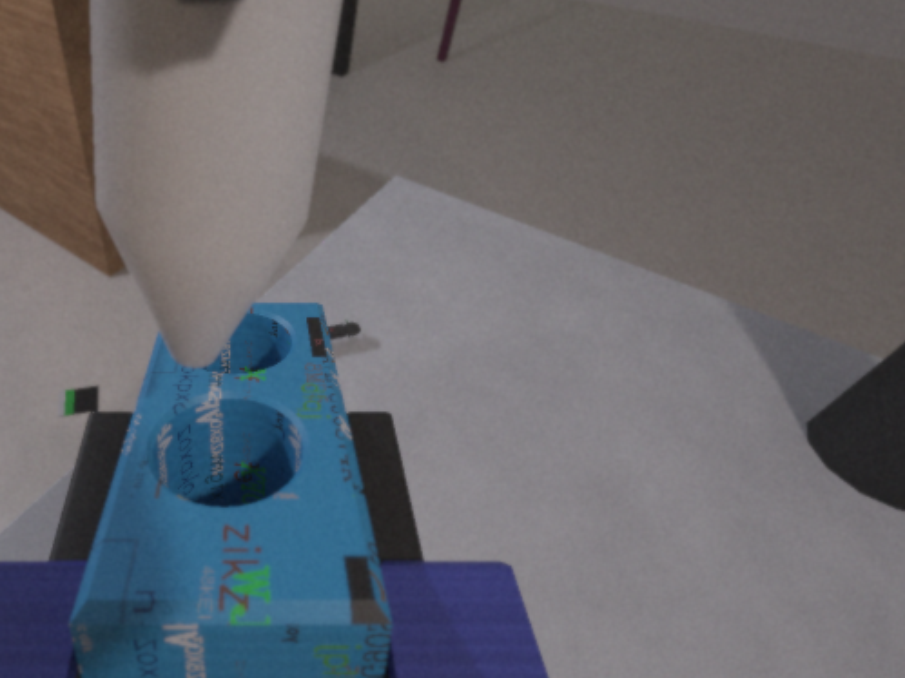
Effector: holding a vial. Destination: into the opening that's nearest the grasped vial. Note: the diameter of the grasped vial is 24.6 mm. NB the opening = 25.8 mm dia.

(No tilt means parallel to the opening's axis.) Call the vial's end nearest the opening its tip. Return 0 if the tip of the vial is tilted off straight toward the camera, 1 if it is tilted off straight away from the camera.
1
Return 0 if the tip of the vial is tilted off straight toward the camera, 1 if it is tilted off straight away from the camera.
1
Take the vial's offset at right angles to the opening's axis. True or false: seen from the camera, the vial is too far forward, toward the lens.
True
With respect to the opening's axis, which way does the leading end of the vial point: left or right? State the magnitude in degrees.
5.8 deg left
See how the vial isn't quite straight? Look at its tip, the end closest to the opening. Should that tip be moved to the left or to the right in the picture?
Right
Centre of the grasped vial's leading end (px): [194, 353]
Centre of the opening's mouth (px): [228, 441]
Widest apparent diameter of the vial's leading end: 45 px
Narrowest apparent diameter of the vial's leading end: 27 px
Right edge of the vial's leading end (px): [216, 354]
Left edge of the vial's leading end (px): [171, 352]
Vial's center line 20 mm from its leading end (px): [203, 219]
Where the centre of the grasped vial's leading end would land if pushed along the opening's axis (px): [201, 486]
